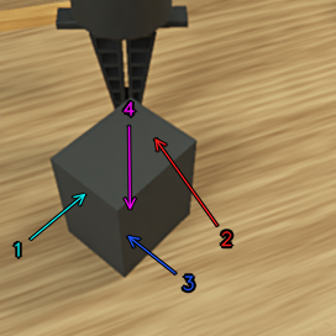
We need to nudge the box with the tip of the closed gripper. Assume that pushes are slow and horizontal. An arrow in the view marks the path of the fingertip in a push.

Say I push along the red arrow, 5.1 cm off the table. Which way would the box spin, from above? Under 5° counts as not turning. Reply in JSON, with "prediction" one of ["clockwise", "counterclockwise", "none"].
{"prediction": "counterclockwise"}
